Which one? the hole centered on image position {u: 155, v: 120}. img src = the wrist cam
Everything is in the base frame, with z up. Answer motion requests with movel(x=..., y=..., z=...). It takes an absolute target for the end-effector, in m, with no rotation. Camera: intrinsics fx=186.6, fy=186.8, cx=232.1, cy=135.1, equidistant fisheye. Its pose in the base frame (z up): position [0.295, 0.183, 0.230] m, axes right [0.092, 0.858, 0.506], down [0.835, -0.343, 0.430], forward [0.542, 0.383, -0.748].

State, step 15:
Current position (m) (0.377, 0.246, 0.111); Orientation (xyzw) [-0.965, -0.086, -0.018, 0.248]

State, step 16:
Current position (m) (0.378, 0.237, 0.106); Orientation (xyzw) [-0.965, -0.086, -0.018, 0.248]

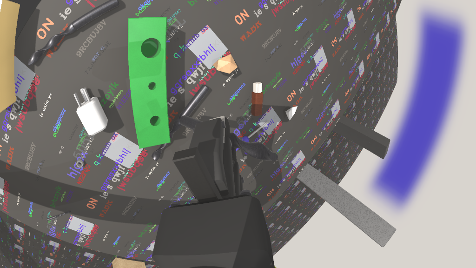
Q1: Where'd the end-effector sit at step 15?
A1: (0.377, 0.246, 0.111)
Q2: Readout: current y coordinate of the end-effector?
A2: 0.237 m
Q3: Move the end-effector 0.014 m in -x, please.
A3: movel(x=0.364, y=0.237, z=0.106)
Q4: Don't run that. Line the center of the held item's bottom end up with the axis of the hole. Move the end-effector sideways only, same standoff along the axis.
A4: movel(x=0.370, y=0.206, z=0.106)
